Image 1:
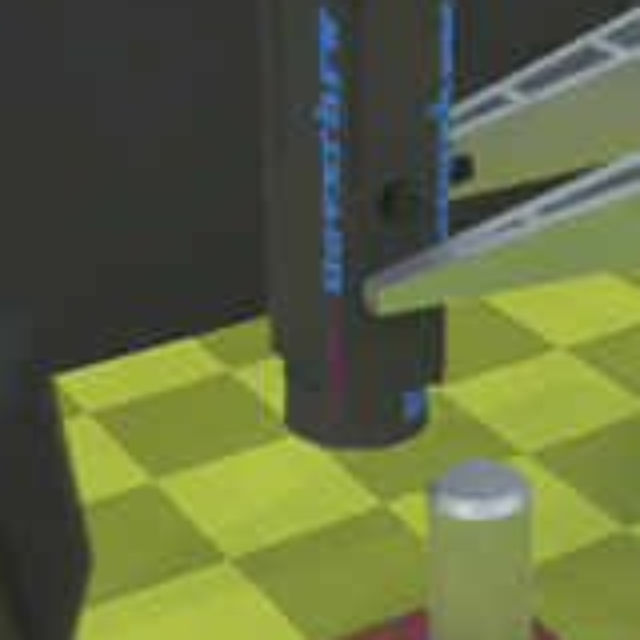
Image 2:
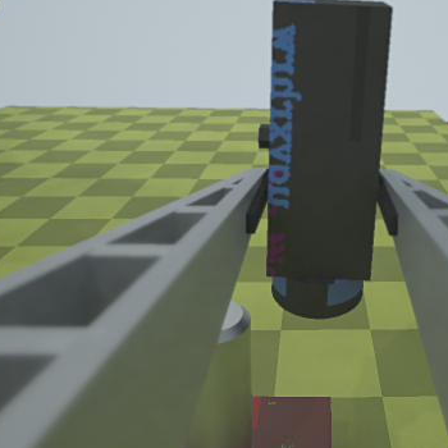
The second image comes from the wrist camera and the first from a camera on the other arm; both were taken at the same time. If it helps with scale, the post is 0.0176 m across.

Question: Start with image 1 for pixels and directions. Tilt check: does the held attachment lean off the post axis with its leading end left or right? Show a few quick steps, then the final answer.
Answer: Leading end at (356, 419)
50 mm back along its center line: (354, 131)
If it were straight, that would be at (339, 138)
The difference has a component of 14.0 px right
At about 6.43 px/mm, that's 14.0 / 6.43 = 2.2 mm
Its back end leans asin(2.2 / 50) = 3° that way, so its leading end points left
Final answer: Left
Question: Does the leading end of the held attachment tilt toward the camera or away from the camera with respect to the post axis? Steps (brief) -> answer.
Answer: If it were straight, the held attachment would be seen about 60° from end-on
It's seen about 64° from end-on
Its back end leans 64 - 60 = 4° away from the camera, so its leading end points toward the camera
Final answer: Toward
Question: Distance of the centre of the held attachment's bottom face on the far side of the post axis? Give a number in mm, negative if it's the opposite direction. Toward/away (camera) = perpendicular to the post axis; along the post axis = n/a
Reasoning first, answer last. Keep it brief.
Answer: Image 1: leading end at (356, 419), post at (478, 480)
Image 2: leading end at (317, 289), post at (215, 314)
Let g be the gap along the axis, d the offset away from image 1's camera, and s the offset to the right in image 1
s ≈ -20.1 mm
In image 1 it looks 10.7 mm out along the axis: 0.85 g + 0.53 d + 0.02 s = 10.7
In image 2 it looks 3.2 mm out along the axis: 0.84 g - 0.36 d - 0.4 s = 3.2
Solving: g = 1.9 mm, d = 17.9 mm
Final answer: 17.9
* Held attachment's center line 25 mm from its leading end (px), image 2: (321, 204)
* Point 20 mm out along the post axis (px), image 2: (213, 240)
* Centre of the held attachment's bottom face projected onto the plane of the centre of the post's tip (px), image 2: (317, 296)
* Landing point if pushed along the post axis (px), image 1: (356, 429)
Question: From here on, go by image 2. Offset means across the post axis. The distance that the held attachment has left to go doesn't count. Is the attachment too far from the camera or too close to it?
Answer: Too far from the camera, by 5.7 mm.
